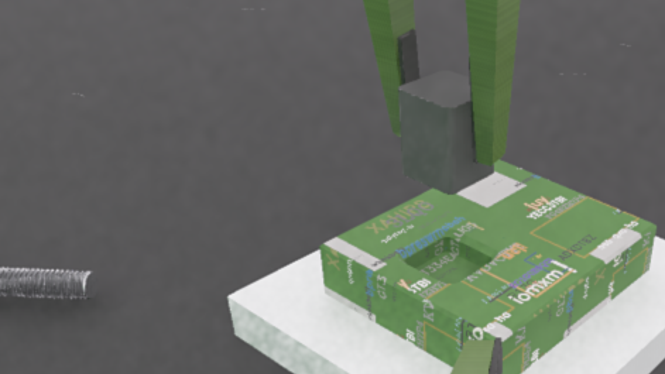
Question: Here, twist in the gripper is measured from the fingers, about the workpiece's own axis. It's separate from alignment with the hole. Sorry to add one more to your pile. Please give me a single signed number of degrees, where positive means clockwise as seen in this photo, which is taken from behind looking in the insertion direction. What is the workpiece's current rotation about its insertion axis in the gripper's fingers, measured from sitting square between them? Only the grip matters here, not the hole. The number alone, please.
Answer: 7.8
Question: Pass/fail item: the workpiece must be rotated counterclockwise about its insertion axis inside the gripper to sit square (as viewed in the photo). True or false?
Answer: True
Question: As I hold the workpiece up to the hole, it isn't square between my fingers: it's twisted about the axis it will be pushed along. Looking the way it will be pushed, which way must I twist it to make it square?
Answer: Counterclockwise
